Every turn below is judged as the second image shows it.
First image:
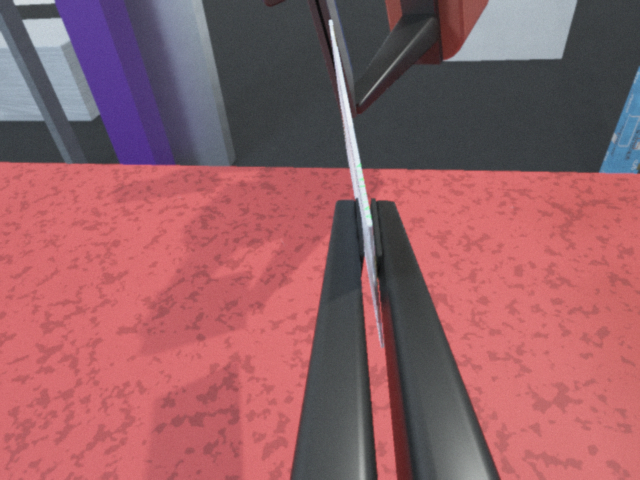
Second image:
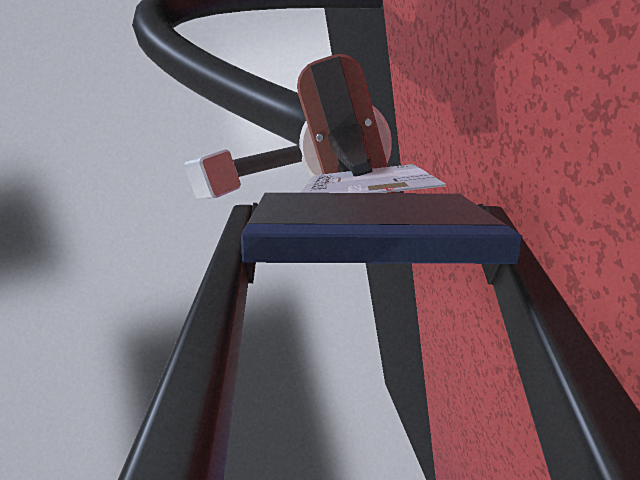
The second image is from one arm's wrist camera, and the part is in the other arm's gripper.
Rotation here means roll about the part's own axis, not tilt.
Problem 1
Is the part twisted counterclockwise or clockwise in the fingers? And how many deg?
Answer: clockwise, 10.0°
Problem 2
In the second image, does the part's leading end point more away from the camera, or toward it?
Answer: toward
